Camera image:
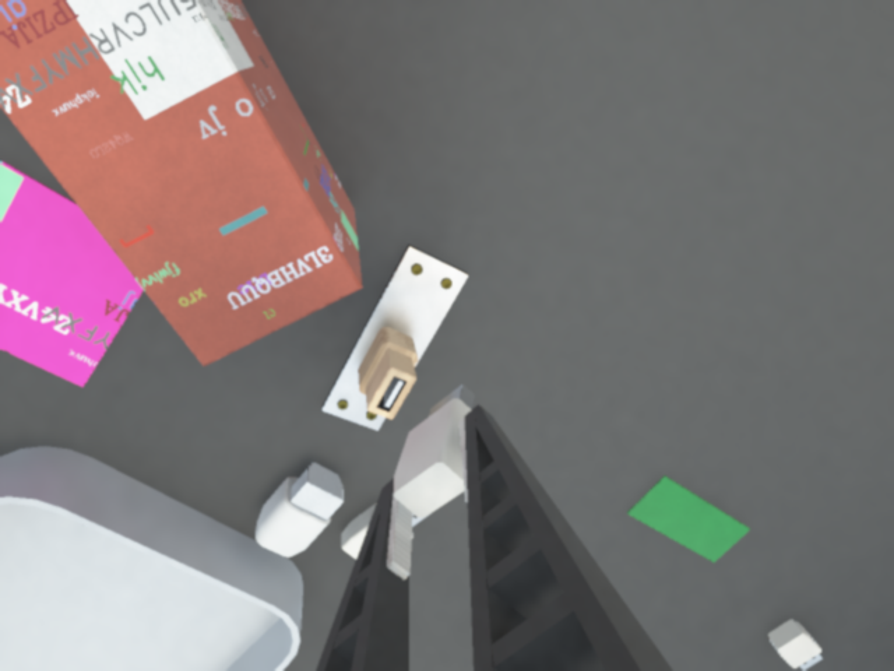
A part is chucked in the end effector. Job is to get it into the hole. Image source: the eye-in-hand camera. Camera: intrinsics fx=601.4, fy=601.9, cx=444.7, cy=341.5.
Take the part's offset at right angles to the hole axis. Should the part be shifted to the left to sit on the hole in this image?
Yes
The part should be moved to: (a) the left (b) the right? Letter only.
a
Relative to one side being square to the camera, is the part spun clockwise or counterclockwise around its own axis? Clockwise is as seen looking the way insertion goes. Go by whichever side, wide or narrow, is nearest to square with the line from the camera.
Clockwise
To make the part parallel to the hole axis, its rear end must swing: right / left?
Right
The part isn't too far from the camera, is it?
No, it isn't.
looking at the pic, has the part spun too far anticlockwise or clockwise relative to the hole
clockwise
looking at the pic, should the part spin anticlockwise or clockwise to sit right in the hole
anticlockwise
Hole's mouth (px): (391, 394)
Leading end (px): (452, 401)
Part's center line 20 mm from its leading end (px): (440, 448)
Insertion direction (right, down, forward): [-0.16, -0.44, 0.88]
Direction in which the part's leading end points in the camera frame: [0.15, -0.46, 0.88]
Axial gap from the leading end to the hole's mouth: 25 mm
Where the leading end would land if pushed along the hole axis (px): (438, 357)
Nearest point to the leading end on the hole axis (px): (399, 443)
